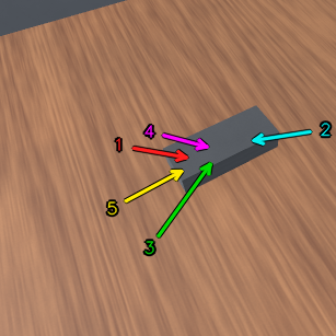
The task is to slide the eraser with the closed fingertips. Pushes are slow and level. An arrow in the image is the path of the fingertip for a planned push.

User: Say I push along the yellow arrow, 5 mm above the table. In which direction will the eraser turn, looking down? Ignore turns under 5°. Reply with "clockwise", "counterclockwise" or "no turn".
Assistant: no turn
